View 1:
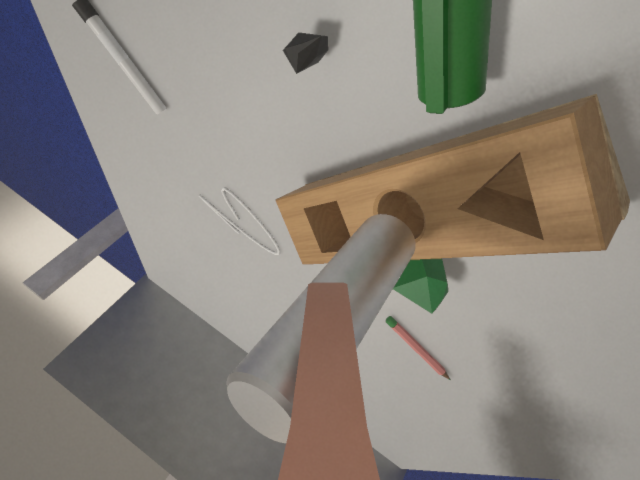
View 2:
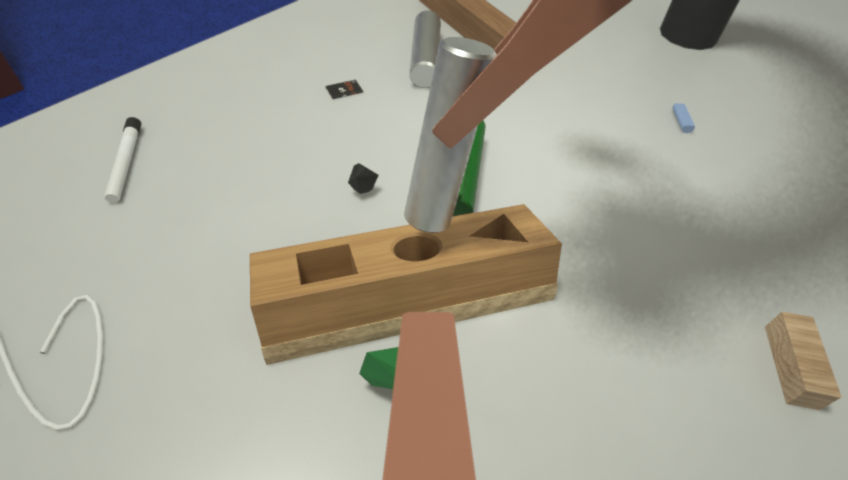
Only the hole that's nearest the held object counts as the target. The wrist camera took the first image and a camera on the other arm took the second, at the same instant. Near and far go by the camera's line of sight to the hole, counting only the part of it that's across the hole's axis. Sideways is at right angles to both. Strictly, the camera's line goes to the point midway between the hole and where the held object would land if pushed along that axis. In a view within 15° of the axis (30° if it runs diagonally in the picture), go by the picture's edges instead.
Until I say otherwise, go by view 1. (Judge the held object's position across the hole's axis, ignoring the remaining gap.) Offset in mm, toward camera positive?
5 mm

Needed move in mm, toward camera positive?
-5 mm

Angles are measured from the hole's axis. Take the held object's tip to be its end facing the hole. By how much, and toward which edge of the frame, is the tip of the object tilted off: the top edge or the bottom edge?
10° toward the top edge

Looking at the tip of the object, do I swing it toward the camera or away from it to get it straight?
Toward

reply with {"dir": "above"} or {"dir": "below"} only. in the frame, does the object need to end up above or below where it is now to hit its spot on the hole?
{"dir": "above"}

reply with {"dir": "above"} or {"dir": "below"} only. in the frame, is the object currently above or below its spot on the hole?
{"dir": "below"}

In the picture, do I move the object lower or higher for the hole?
Move it higher in the picture.
